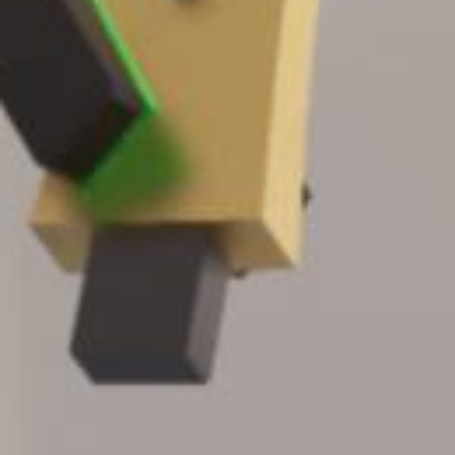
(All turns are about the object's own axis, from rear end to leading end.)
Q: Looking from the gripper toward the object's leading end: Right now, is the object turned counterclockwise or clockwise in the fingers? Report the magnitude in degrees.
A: 27° counterclockwise
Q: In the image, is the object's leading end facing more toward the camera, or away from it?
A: Toward
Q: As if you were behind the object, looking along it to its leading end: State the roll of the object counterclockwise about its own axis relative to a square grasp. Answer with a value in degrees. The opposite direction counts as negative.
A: 27
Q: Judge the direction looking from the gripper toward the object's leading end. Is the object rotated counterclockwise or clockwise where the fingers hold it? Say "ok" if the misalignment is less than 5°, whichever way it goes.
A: Counterclockwise
